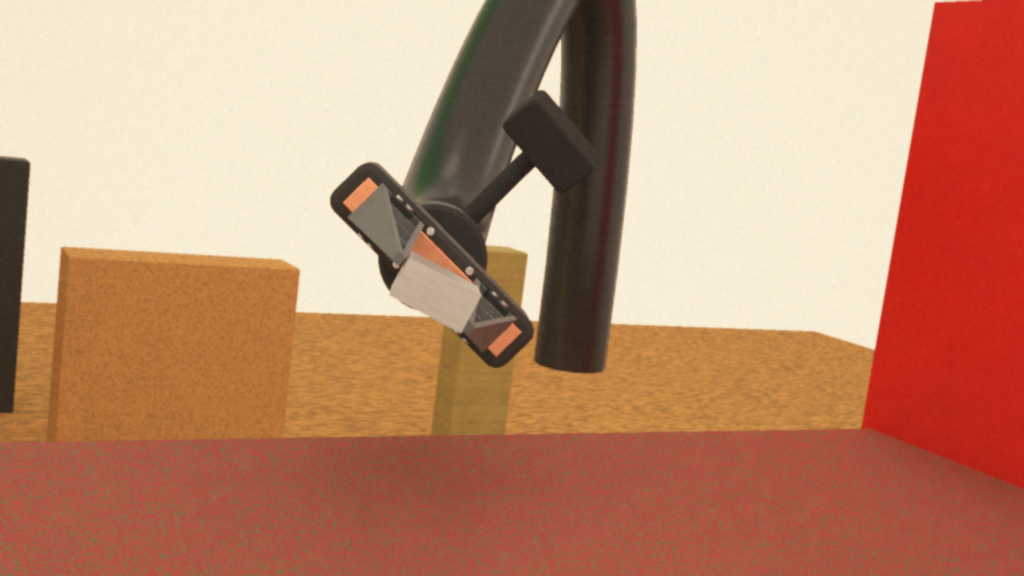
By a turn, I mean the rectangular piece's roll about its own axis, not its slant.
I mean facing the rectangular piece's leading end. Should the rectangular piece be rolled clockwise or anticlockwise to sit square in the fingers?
clockwise
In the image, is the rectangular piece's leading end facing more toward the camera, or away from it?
toward
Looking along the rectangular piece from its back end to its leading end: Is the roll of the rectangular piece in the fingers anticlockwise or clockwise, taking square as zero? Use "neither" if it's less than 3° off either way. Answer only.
clockwise
